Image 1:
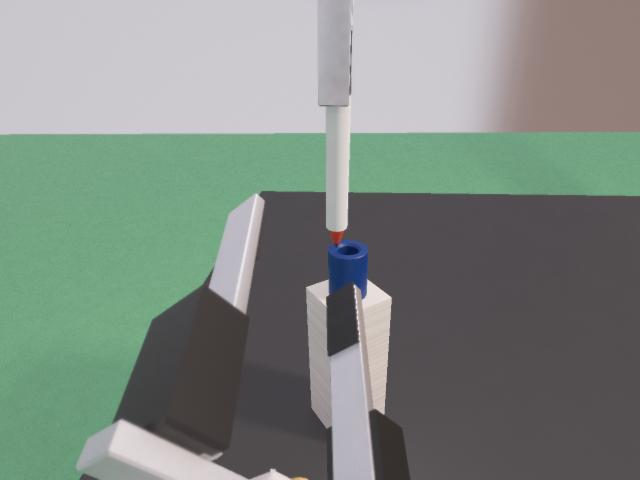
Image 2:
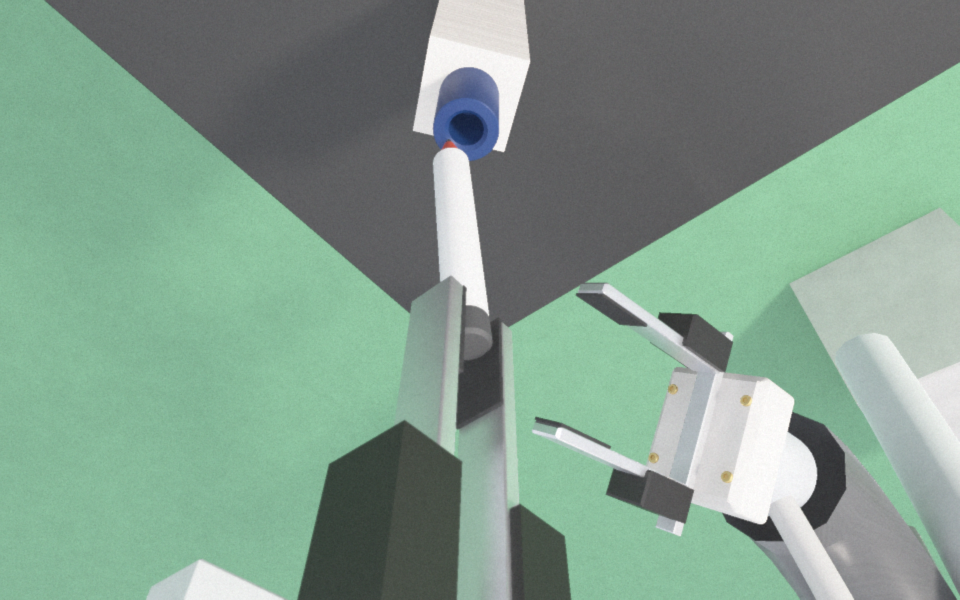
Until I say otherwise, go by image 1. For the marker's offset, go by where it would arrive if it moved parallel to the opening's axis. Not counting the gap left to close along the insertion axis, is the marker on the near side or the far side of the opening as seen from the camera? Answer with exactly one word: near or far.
far
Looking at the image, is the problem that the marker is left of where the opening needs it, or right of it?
It's left of it.
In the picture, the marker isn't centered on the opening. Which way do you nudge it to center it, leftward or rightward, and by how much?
Rightward, 7 mm
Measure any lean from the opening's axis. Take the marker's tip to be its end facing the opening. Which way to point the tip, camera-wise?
Toward the camera.
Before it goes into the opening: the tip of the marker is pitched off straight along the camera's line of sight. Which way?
Away from the lens
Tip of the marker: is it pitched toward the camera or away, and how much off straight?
Away, 8°
